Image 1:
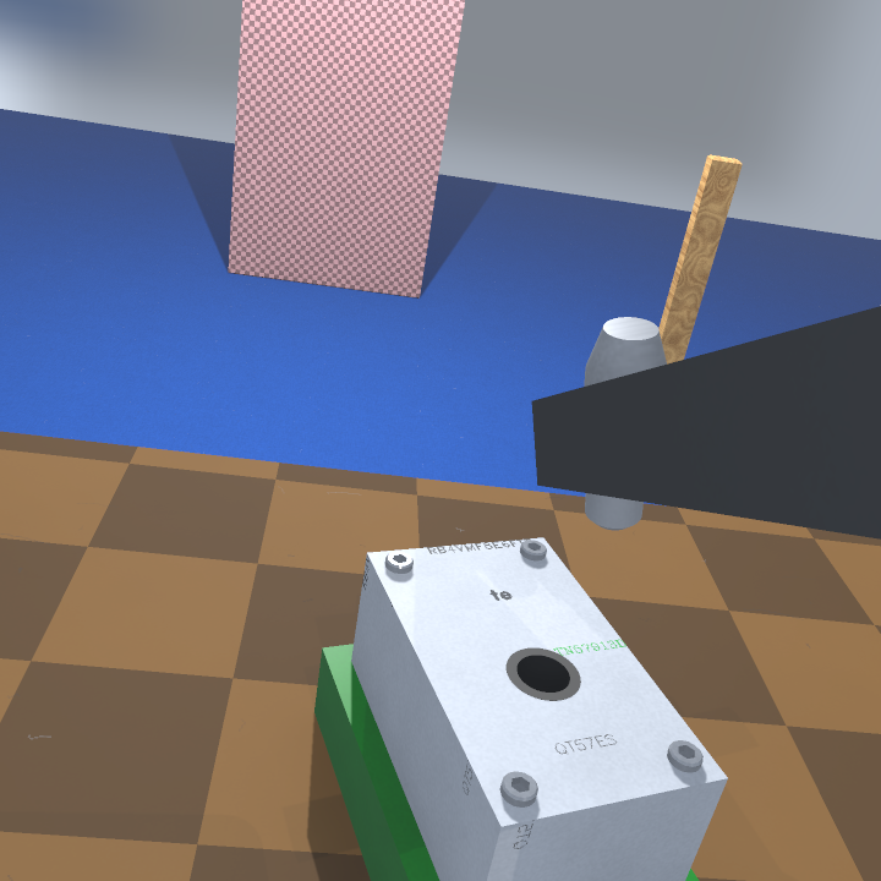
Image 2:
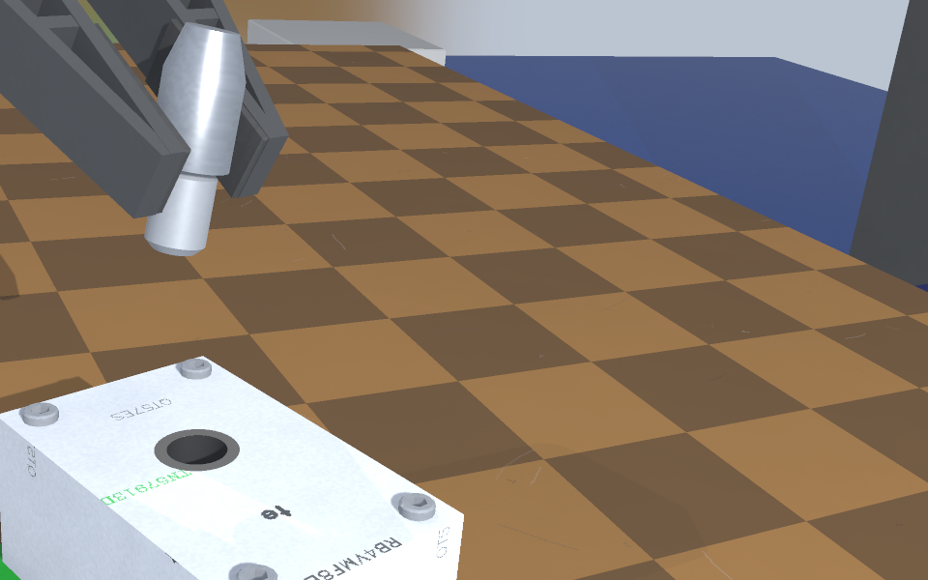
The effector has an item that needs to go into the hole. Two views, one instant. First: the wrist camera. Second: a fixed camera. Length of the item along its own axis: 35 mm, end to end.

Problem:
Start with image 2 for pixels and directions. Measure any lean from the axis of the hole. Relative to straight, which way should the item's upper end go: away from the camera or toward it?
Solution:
Its upper end should go toward the camera.

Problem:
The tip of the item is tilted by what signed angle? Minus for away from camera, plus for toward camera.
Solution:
+6°

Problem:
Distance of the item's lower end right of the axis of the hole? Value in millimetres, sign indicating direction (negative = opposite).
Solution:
-4.4

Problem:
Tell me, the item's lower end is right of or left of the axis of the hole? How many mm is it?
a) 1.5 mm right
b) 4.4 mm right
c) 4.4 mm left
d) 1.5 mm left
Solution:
c

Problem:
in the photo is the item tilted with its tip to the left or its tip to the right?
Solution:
left
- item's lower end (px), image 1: (612, 518)
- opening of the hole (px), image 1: (543, 673)
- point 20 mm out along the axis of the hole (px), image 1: (566, 588)
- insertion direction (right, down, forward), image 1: [-0.15, 0.87, 0.46]
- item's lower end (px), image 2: (173, 250)
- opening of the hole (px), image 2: (197, 449)
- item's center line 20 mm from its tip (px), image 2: (195, 127)
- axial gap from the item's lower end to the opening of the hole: 36.5 mm
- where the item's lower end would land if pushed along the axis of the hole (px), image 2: (170, 450)
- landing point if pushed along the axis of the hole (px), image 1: (566, 680)
